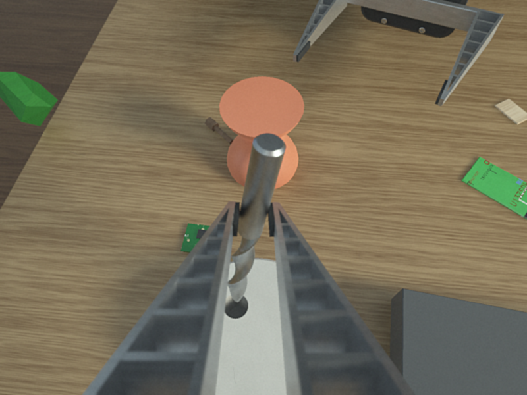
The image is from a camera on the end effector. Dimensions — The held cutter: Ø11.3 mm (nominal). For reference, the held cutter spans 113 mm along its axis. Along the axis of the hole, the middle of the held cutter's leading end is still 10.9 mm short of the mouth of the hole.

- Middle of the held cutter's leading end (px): (234, 292)
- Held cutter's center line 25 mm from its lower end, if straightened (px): (231, 278)
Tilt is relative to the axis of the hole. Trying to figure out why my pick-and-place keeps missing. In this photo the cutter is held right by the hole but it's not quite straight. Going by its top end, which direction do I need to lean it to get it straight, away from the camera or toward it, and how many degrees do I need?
Toward the camera, 6°
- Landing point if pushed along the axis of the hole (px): (236, 298)
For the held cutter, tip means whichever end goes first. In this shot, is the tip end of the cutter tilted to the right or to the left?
It's tilted to the left.
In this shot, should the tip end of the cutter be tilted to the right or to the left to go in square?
It should be tilted to the right.
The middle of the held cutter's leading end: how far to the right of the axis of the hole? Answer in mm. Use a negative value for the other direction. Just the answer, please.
1.2
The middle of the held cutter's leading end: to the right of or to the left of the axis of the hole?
Right
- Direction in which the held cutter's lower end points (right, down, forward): [-0.16, 0.64, 0.75]
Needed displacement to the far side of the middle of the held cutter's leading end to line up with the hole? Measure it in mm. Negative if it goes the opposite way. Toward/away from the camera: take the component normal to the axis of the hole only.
-4.2
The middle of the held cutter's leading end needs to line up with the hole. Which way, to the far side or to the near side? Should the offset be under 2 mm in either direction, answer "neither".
Near side
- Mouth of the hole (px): (235, 305)
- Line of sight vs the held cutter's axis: 26 degrees
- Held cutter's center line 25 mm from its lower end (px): (239, 271)
